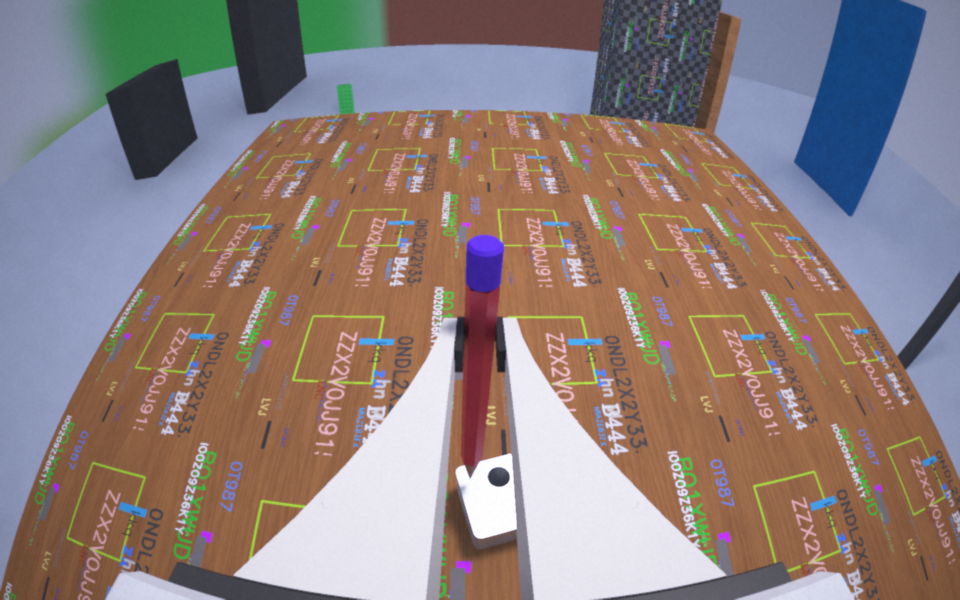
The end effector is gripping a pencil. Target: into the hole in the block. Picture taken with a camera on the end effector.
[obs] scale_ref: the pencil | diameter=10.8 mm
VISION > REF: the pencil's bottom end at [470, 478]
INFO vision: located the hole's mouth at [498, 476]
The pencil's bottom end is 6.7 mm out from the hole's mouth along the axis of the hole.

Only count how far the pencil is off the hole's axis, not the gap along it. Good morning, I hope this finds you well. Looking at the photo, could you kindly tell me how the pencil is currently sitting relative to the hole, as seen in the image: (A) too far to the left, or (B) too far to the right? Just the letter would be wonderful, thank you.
A
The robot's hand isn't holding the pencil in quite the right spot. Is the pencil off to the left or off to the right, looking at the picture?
It's off to the left.
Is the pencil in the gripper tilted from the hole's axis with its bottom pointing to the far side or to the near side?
near side
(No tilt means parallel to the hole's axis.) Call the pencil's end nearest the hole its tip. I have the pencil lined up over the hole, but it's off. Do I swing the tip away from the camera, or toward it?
Away from the camera.
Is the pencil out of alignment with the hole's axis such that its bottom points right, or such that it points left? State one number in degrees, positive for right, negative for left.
-1
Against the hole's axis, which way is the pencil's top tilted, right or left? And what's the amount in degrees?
1 degree right
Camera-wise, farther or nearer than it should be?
Nearer
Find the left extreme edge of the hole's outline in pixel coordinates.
[487, 476]
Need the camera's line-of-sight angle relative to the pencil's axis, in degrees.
26
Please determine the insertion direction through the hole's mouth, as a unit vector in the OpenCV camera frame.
[-0.02, 0.72, 0.70]
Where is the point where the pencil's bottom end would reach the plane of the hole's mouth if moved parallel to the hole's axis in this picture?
[470, 482]
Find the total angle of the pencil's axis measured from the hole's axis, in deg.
4
